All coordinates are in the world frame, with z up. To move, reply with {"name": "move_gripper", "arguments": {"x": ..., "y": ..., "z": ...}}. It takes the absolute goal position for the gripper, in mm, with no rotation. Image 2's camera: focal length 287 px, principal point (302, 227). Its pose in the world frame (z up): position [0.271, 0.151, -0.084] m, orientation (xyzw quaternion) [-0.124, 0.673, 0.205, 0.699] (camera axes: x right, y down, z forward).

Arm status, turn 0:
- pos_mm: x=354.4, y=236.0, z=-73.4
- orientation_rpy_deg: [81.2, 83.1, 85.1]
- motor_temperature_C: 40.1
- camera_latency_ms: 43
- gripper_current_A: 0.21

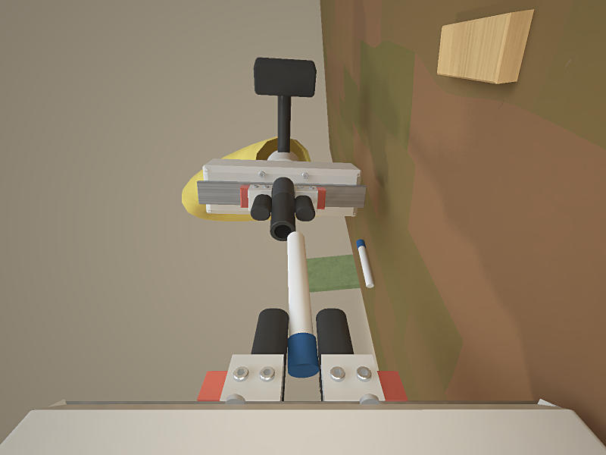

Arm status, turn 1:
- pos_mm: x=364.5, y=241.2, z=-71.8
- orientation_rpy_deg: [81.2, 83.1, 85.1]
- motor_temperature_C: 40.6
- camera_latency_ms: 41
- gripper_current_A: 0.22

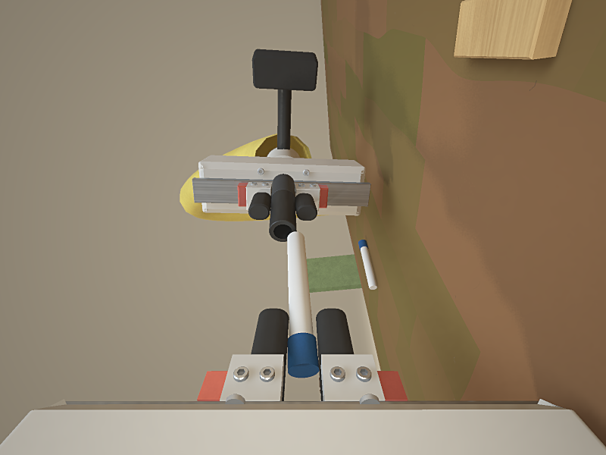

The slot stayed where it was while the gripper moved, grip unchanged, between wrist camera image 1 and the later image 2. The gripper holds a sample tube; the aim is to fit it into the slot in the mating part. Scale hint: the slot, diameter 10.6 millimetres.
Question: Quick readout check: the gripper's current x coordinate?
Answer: 364.5
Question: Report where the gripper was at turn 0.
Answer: x=354.4, y=236.0, z=-73.4
